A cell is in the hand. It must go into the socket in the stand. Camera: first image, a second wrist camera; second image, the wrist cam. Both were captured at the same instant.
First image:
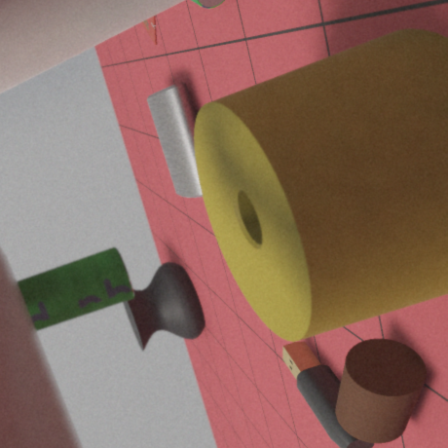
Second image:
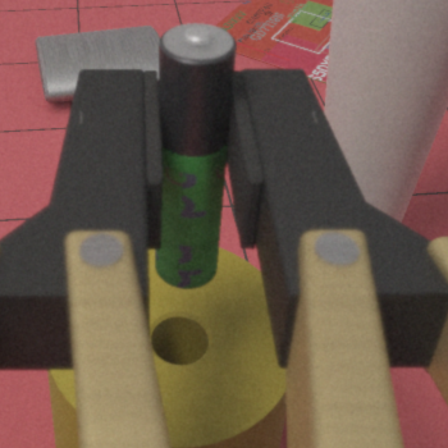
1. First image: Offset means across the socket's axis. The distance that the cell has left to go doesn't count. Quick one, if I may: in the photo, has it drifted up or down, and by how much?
Down, 2.1 mm
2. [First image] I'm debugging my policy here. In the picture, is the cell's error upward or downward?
Downward
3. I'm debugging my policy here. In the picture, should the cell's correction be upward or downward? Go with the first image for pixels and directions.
Upward
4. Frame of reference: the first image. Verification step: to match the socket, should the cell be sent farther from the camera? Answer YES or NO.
YES
